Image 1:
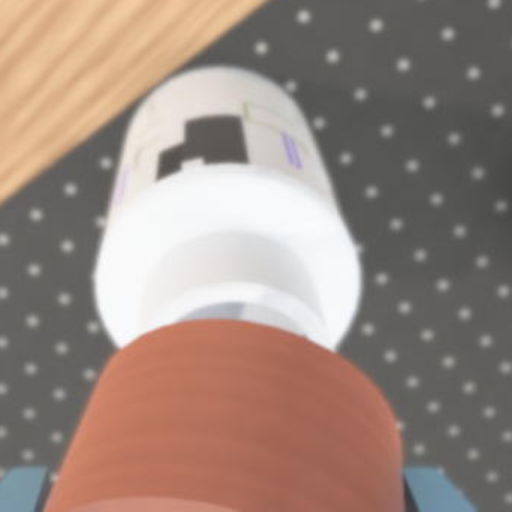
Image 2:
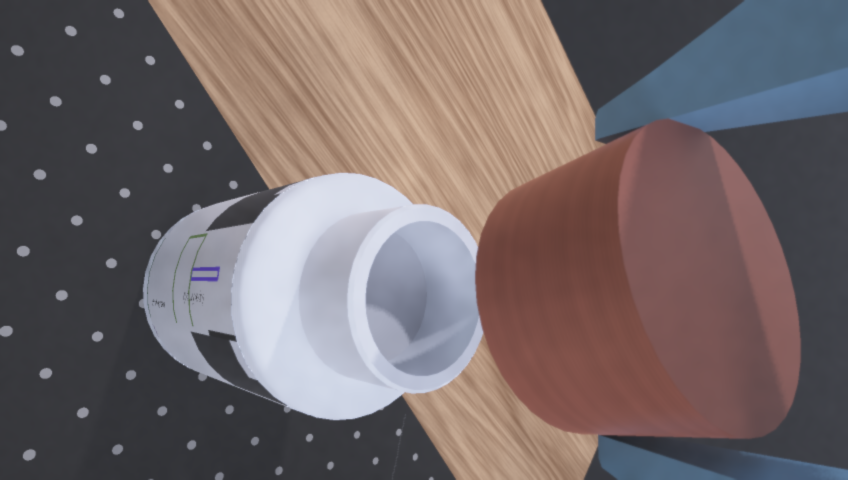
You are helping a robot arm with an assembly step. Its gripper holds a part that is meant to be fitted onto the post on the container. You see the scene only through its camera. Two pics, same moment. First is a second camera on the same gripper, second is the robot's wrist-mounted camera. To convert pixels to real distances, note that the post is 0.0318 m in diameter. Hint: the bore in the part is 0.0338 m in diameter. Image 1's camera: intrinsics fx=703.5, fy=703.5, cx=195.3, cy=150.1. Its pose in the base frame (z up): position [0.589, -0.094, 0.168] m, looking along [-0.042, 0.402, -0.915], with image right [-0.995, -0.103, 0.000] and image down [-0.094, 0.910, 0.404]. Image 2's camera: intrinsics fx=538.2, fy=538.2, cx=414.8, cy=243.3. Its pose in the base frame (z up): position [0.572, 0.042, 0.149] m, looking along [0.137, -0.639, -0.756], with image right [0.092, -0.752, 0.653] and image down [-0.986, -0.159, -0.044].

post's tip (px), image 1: (233, 369)
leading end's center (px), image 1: (242, 433)
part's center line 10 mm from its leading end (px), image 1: (228, 507)
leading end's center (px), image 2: (570, 300)
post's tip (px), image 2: (428, 297)
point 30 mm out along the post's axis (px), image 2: (586, 305)
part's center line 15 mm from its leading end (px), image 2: (662, 280)
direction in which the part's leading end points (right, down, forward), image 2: [-0.56, 0.26, 0.79]
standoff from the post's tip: 22 mm
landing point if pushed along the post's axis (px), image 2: (465, 296)
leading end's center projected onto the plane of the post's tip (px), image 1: (233, 322)
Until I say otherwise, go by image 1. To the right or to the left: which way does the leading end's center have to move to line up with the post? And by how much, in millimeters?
1 mm left
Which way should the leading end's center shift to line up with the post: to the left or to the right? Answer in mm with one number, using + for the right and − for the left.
-1
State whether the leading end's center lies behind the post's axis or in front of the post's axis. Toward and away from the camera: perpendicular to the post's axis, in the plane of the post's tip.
in front
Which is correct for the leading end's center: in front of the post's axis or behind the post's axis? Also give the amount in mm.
9 mm in front
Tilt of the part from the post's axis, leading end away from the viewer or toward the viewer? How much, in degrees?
5 deg toward
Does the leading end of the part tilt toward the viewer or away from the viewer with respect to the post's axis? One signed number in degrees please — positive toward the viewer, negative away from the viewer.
5
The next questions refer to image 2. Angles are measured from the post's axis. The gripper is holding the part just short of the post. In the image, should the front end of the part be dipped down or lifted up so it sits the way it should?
up
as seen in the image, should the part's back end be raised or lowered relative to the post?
it should be lowered.
